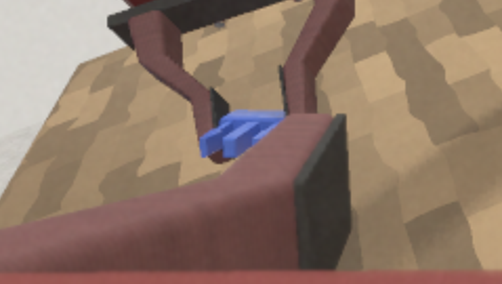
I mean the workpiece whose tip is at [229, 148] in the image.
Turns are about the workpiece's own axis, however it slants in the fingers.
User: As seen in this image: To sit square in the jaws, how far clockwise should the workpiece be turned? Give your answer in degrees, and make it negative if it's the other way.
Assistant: -18.9
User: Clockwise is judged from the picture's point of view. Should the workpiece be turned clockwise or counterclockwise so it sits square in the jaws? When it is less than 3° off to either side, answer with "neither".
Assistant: counterclockwise
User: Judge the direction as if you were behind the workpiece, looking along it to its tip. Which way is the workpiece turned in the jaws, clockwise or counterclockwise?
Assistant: counterclockwise
